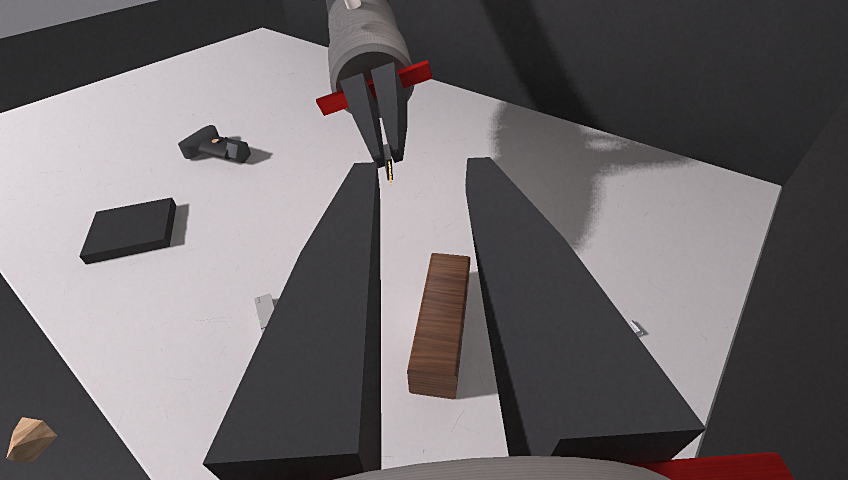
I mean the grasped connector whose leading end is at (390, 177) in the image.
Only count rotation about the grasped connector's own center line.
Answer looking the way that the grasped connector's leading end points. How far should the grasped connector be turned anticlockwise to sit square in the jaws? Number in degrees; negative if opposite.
-15

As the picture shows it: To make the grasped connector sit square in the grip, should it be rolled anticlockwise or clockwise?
anticlockwise

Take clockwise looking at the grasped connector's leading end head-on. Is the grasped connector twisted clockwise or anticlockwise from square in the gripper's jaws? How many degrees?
clockwise, 15°
